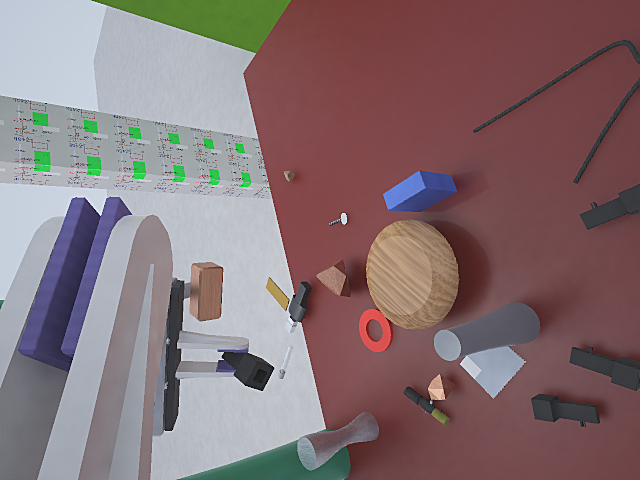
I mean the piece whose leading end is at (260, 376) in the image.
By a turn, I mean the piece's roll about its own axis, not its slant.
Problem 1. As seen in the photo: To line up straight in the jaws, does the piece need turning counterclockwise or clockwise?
Counterclockwise

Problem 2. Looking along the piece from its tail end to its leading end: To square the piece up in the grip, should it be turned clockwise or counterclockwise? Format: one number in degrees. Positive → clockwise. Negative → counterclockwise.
+30

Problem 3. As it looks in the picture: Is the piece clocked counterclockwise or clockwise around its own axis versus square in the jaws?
Clockwise
